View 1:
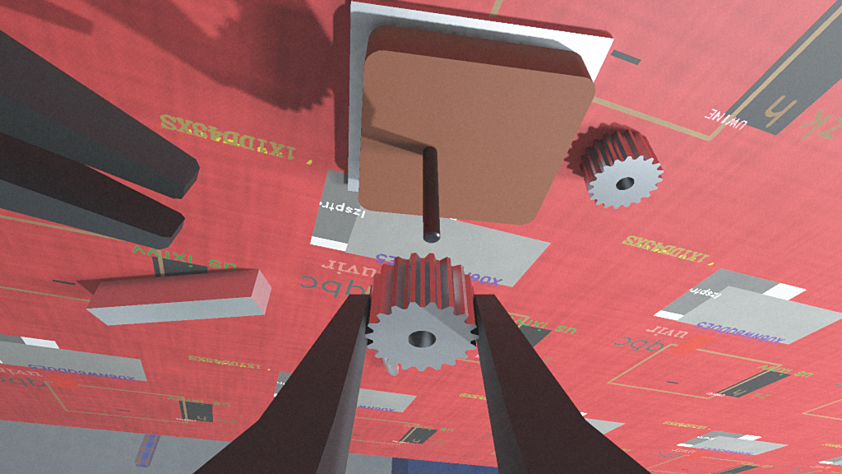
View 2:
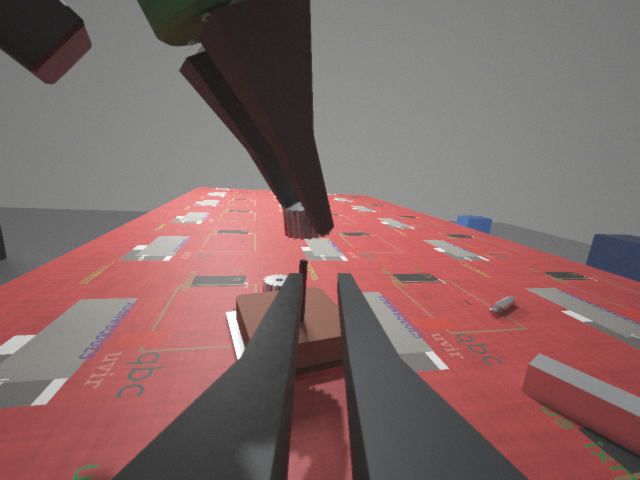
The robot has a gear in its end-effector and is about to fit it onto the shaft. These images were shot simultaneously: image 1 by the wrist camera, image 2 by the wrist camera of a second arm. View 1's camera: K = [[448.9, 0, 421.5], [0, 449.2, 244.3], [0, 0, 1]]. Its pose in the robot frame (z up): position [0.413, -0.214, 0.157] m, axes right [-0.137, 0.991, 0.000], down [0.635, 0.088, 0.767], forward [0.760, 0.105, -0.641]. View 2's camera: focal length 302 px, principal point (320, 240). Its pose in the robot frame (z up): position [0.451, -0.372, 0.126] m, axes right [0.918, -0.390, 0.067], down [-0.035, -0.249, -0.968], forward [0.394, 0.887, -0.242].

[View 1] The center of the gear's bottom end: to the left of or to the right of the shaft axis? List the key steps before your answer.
Leading end at (421, 289), shaft at (431, 238)
Gap along the axis ≈ 19.2 mm
Pushed straight on, it lands at (421, 239)
Its miss has a component of 9.6 px left
Scale that way ≈ 3.16 px/mm
Offset = 9.6 / 3.16 = 3.0 mm
=> left
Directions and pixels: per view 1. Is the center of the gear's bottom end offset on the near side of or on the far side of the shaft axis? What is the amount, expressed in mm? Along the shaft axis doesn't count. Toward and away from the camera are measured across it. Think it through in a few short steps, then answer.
View 1: leading end at (421, 289), shaft at (431, 238)
View 2: leading end at (308, 232), shaft at (303, 260)
Let g be the gap along the axis, d the offset away from view 1's camera, and s the offset to the right in view 1
s ≈ -3.0 mm
In view 1 it looks 14.8 mm out along the axis: 0.76 g + 0.65 d + 0.01 s = 14.8
In view 2 it looks 1.9 mm across the axis (right is positive): 0.87 d - 0.5 s = 1.9
Solving: g = 19.1 mm, d = 0.5 mm
=> 0.5 mm to the far side
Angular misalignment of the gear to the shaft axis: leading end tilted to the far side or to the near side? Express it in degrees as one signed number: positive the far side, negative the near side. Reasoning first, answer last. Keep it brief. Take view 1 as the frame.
Leading end at (421, 289)
10 mm back along its center line: (421, 317)
If it were straight, that would be at (421, 320)
The difference has a component of 2.7 px to the near side
At about 1.88 px/mm, that's 2.7 / 1.88 = 1.4 mm
Its tail end leans asin(1.4 / 10) = 8° that way, so its leading end points to the far side
=> 8
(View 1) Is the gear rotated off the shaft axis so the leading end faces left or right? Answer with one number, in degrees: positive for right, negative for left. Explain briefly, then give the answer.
Leading end at (421, 289)
10 mm back along its center line: (421, 317)
If it were straight, that would be at (421, 320)
The difference has a component of 0.0 px right
At about 3.65 px/mm, that's 0.0 / 3.65 = 0.0 mm
Its tail end leans asin(0.0 / 10) = 0° that way
=> 0
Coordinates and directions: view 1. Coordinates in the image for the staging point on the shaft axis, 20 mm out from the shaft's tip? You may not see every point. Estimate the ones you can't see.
(432, 291)
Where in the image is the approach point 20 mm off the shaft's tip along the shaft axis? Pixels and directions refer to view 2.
(305, 230)
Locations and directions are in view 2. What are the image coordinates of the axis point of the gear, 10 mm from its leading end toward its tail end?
(307, 217)
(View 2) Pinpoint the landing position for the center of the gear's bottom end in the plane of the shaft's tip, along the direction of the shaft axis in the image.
(306, 261)
